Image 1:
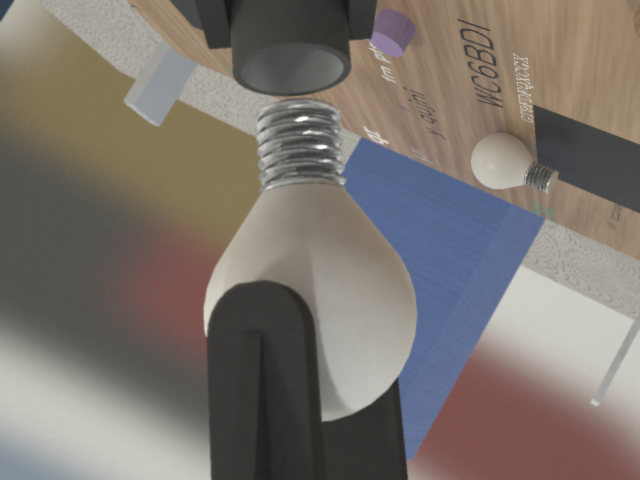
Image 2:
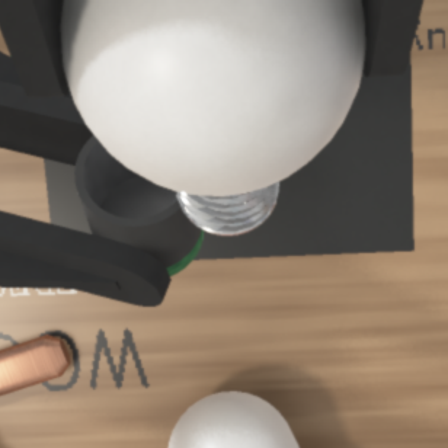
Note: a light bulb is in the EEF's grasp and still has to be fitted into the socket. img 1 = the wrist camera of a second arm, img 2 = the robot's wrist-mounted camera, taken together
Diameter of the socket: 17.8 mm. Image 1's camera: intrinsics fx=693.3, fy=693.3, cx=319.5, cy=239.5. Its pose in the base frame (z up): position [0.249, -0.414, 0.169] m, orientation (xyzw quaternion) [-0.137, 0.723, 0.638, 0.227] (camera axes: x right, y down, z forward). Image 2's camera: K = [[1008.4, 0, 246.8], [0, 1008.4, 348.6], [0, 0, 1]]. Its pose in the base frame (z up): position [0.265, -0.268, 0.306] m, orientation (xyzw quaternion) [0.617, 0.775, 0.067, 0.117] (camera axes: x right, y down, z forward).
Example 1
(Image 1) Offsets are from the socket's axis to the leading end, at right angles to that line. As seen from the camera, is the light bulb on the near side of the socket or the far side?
far

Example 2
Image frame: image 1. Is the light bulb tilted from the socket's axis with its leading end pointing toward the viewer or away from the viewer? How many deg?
Away, 1°
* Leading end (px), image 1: (298, 114)
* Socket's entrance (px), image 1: (292, 72)
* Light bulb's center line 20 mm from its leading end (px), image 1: (304, 212)
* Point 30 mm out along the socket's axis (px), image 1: (303, 239)
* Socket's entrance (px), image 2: (135, 171)
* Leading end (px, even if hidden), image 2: (228, 192)
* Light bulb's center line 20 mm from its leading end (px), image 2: (222, 126)
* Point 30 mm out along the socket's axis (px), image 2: (111, 62)
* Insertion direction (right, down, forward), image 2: [0.01, 0.34, 0.94]
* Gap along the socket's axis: 1.3 mm
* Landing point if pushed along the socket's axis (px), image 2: (228, 196)
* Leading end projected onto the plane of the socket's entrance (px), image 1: (298, 108)

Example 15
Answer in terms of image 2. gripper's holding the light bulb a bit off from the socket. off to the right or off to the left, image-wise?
to the right

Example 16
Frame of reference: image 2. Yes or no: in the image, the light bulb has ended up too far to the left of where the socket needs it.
No
